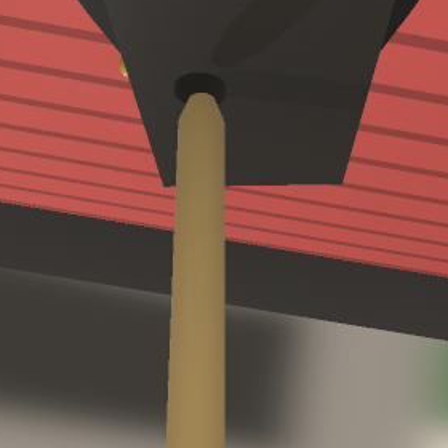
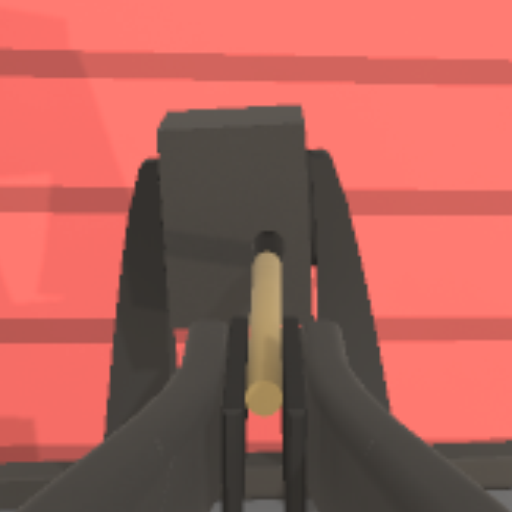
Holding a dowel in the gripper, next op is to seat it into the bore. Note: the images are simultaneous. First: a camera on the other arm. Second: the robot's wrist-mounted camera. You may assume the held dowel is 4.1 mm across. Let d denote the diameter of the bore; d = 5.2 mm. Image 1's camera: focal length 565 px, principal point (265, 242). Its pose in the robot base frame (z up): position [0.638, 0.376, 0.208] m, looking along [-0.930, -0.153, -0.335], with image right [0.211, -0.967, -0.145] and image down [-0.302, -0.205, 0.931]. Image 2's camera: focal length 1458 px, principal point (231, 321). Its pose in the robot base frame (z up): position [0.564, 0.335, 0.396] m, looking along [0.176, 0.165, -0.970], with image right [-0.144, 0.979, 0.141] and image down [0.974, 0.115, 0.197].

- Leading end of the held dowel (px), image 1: (202, 100)
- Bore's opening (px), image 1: (200, 90)
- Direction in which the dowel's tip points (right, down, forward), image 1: [-0.03, -0.92, 0.39]
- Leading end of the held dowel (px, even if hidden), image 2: (267, 261)
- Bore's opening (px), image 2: (268, 247)
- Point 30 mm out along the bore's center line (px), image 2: (269, 294)
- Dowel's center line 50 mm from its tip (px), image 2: (264, 355)
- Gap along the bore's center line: 2.4 mm
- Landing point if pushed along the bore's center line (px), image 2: (267, 257)
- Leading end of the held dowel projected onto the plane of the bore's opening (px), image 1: (202, 78)

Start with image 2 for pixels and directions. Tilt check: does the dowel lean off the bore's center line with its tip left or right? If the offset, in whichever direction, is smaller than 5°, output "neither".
neither

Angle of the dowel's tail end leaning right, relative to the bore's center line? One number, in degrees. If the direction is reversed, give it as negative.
0

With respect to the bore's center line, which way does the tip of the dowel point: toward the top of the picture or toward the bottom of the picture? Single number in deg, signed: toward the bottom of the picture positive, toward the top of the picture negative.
0

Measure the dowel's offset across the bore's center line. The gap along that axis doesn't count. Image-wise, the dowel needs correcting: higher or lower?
Higher

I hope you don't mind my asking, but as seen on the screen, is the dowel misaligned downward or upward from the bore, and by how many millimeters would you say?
Downward, 1.7 mm
